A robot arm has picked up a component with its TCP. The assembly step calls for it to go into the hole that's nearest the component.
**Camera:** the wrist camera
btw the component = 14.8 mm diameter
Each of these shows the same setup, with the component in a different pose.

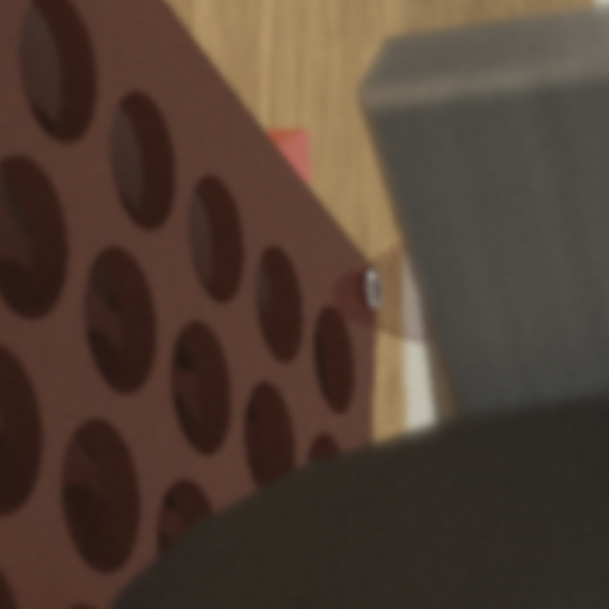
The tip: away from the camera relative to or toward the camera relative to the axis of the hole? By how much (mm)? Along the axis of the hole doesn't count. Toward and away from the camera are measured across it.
away, 0.2 mm
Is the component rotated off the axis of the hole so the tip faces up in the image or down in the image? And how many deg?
0 degrees
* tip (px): [340, 298]

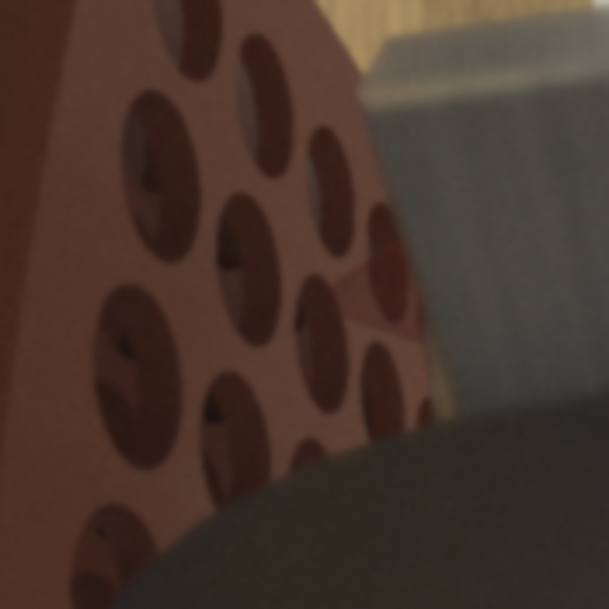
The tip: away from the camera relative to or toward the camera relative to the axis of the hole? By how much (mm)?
away, 2.2 mm
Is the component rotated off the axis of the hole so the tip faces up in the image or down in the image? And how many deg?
up, 1 degree
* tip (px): [339, 297]

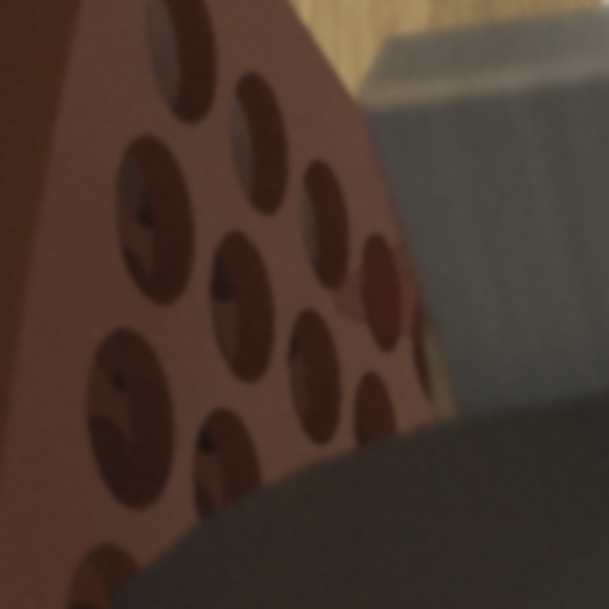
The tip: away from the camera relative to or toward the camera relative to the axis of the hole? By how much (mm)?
0.0 mm
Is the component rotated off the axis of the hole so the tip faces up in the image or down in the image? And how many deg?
0 degrees
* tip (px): [339, 297]

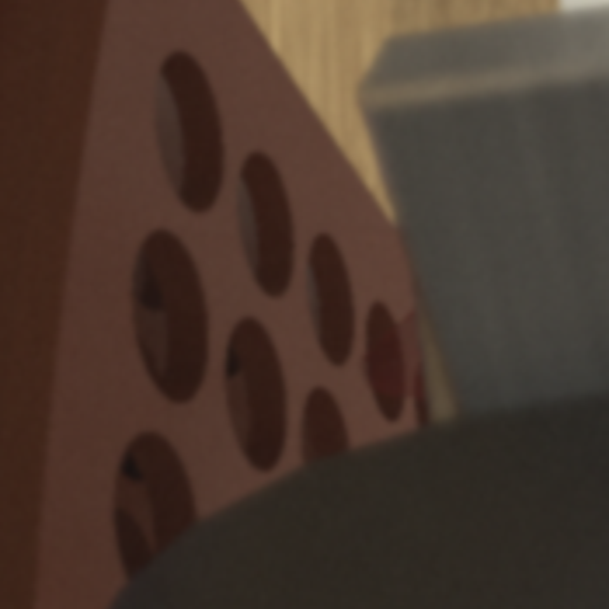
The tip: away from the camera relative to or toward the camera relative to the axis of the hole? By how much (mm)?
away, 4.9 mm
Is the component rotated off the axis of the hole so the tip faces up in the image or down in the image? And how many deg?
down, 9 degrees
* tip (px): [369, 373]

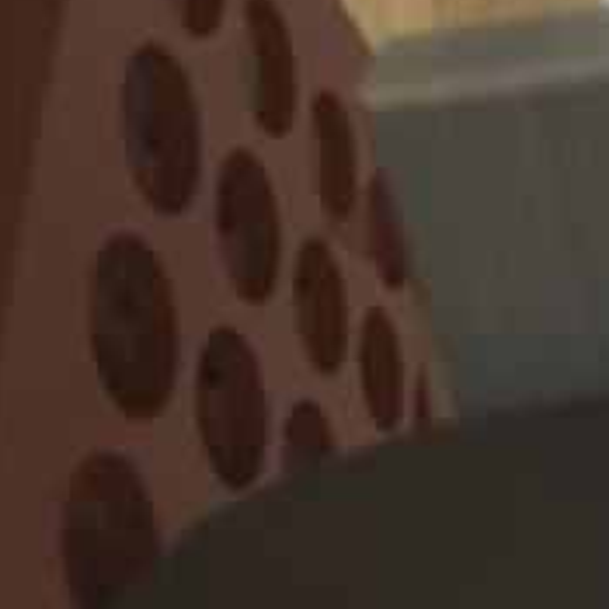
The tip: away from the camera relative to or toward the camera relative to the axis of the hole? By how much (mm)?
toward, 0.1 mm
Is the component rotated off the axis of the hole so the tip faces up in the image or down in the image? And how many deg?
up, 11 degrees
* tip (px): [327, 218]

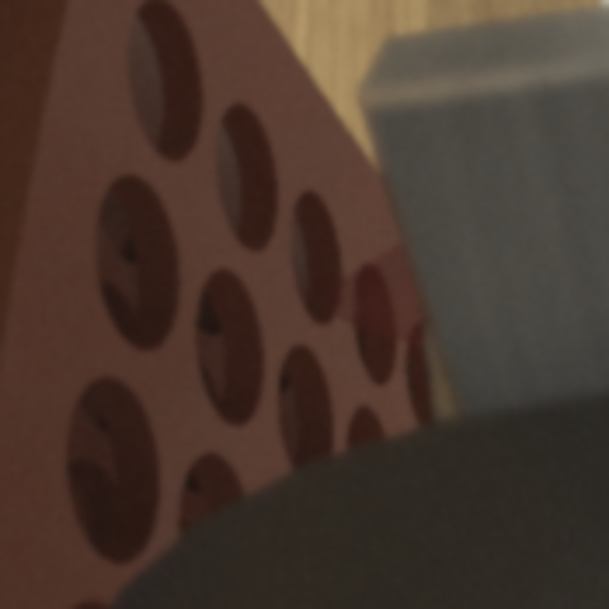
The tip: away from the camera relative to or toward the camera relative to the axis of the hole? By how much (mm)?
away, 4.1 mm
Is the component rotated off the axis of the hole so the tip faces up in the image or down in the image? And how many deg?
0 degrees
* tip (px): [339, 301]

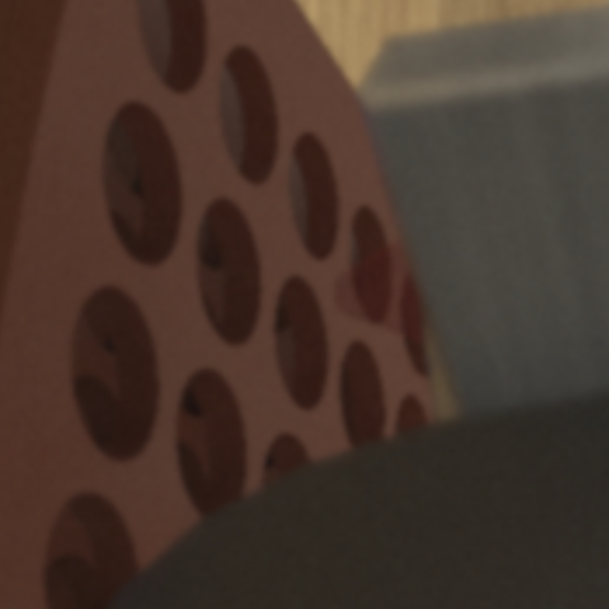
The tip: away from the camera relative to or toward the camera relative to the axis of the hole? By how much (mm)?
toward, 3.4 mm
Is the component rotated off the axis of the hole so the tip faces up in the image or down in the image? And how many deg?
0 degrees
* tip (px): [340, 294]

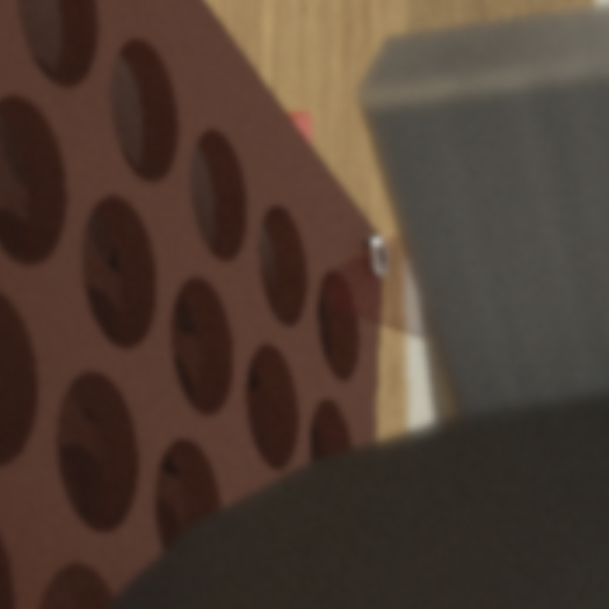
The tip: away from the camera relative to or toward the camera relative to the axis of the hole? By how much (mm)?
away, 2.9 mm
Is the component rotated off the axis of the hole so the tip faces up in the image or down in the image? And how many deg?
up, 1 degree
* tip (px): [334, 289]
